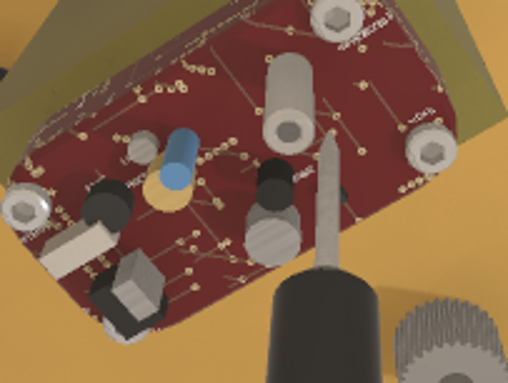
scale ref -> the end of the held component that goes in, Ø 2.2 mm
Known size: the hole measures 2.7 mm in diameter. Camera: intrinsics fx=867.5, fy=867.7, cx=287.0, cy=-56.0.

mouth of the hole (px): [288, 133]
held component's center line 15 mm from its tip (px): [327, 240]
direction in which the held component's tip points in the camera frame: [0.06, -0.50, 0.87]
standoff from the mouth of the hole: 2.1 mm
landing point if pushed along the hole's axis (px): [328, 121]
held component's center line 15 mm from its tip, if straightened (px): [335, 214]
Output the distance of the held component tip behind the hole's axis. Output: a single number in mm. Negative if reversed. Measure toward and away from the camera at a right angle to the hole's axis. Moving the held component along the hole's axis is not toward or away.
-1.4
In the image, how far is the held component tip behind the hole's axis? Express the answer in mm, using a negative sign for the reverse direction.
-1.4
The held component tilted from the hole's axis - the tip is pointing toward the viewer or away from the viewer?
toward
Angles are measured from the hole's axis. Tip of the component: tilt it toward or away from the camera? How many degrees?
Away, 12°
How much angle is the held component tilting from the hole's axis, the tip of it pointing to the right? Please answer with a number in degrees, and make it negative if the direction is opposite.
3
